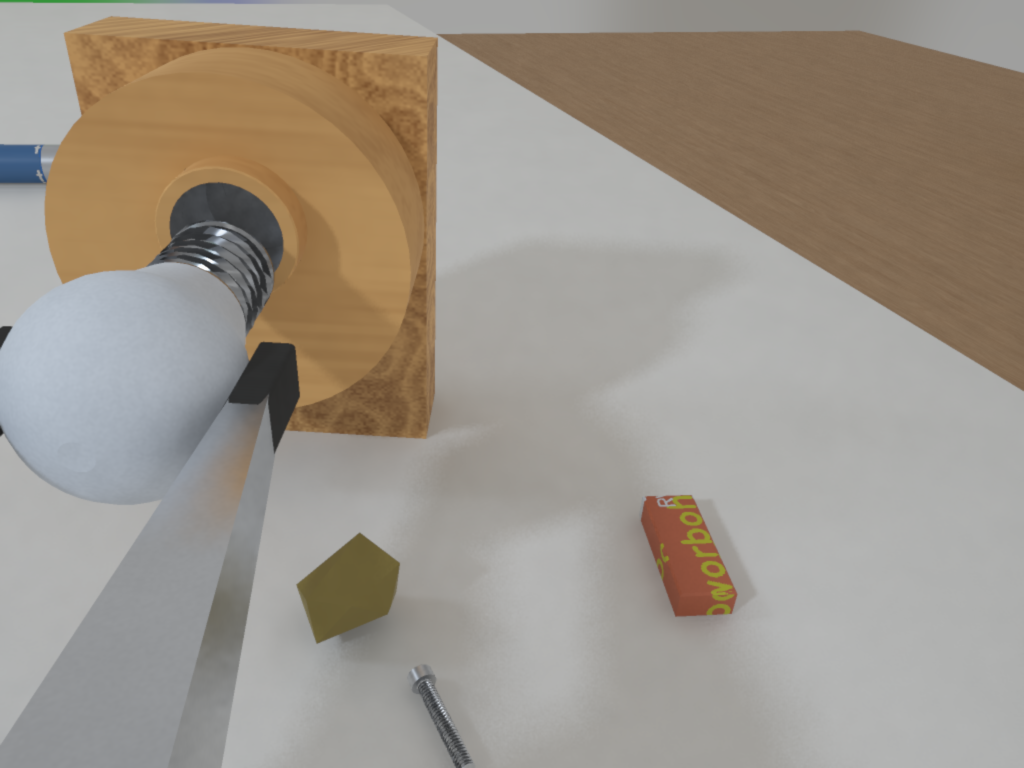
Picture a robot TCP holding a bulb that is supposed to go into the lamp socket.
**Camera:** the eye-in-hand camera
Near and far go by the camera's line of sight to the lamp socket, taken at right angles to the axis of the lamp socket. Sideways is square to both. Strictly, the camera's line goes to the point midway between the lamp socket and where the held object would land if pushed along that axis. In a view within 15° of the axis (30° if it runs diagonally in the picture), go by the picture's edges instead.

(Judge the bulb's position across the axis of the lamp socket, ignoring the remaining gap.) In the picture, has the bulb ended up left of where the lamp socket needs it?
No
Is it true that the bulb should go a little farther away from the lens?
No
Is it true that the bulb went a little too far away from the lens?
Yes
